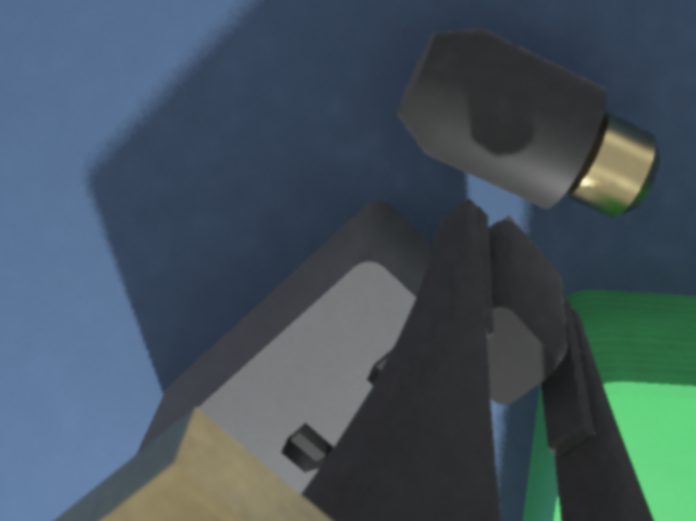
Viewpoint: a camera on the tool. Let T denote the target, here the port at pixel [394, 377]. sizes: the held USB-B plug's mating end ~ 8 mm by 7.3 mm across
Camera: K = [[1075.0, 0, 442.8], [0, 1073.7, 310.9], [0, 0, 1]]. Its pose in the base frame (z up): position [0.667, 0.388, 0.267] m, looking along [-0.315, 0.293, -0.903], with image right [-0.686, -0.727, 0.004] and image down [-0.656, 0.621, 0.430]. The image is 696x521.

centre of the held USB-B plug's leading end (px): (507, 246)
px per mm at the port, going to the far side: 5.1
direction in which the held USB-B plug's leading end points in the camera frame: [0.07, -0.38, 0.92]
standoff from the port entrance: 1.8 mm
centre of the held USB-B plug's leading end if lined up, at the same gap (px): (394, 382)
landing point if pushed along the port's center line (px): (506, 242)
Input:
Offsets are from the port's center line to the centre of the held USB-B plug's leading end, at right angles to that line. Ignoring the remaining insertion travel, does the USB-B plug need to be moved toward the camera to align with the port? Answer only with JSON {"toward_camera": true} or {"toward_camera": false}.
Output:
{"toward_camera": false}
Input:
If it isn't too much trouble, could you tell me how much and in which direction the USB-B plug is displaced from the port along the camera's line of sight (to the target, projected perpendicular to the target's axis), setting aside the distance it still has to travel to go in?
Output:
24.5 mm toward the camera
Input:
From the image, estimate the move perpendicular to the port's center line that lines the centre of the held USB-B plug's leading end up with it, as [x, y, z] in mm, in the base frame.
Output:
[-5.3, 30.6, 0.0]
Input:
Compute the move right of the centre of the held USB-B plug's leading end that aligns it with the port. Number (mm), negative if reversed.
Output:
-19.1
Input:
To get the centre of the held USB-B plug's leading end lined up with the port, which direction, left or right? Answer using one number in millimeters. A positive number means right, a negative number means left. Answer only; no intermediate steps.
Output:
-19.1
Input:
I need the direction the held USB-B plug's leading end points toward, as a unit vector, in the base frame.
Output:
[-0.09, -0.02, -1.00]
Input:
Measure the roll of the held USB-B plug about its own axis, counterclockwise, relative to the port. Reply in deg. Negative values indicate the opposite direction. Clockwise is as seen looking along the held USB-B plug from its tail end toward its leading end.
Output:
-2
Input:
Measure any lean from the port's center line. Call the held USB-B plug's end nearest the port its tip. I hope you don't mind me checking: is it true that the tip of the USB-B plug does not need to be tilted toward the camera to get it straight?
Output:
No
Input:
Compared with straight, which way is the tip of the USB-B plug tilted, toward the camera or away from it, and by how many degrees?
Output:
Away from the camera, 3°
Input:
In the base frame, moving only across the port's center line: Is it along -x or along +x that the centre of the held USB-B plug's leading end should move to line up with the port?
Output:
-x
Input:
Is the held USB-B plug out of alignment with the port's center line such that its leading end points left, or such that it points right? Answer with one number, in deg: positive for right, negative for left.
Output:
+4
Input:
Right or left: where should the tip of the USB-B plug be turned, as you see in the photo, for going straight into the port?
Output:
left
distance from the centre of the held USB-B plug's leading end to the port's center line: 31.1 mm
